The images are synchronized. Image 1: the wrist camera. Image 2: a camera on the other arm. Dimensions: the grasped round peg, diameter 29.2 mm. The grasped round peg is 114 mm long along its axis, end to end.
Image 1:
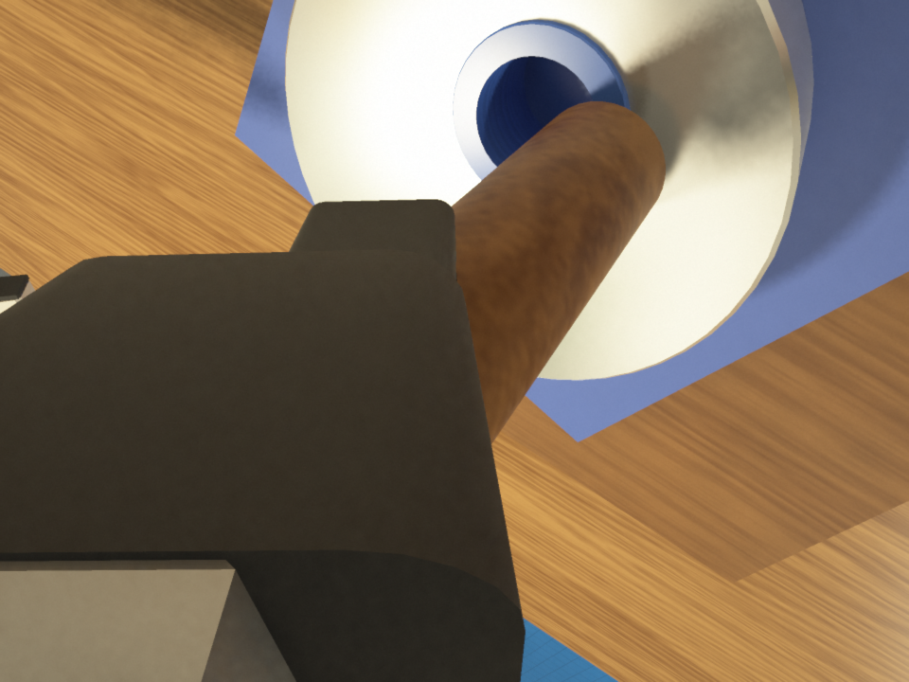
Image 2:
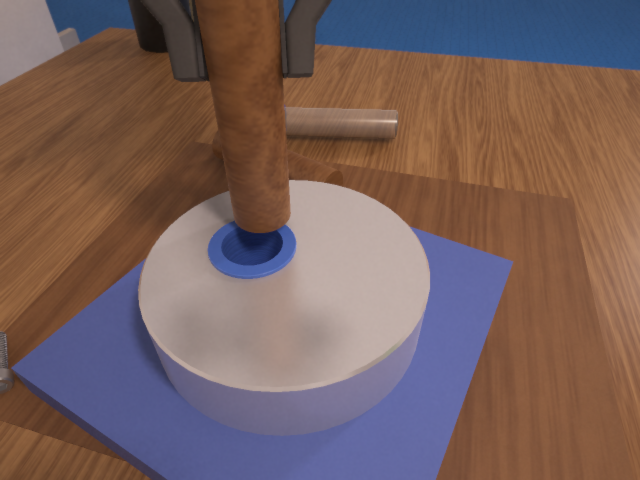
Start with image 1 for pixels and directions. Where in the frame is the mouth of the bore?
(534, 125)
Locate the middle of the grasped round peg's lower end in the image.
(598, 169)
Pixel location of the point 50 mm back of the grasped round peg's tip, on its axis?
(493, 286)
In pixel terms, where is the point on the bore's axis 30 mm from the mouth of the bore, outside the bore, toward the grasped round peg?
(477, 179)
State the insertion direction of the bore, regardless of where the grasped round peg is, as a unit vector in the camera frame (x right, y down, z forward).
[0.47, -0.59, 0.66]
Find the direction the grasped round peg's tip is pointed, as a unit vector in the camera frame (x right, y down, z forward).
[0.51, -0.58, 0.64]
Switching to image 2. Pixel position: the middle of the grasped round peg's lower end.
(262, 213)
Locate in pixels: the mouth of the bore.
(252, 243)
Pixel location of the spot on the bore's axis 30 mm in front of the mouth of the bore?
(245, 194)
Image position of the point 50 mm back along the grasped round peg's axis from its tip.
(252, 127)
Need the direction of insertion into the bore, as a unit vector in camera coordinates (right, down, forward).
[0.00, 0.74, 0.67]
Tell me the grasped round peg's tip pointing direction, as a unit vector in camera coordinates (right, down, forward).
[0.00, 0.71, 0.70]
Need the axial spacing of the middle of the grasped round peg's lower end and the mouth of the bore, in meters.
0.005 m
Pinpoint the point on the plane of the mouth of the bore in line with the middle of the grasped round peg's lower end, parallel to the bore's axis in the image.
(263, 220)
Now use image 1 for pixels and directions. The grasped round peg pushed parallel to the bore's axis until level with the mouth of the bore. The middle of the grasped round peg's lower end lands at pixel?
(604, 160)
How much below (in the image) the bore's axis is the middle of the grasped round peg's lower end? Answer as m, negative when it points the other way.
0.005
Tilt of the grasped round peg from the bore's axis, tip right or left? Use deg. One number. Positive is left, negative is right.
-3
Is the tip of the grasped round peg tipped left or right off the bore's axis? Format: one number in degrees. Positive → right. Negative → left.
3
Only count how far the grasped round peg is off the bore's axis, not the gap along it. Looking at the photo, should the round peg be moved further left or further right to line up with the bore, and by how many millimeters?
Further left, 18 mm
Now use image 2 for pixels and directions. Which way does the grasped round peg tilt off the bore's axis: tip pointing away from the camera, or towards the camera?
Away
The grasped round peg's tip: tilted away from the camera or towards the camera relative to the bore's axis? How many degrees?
Away, 3°
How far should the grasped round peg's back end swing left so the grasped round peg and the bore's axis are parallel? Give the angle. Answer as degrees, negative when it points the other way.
0
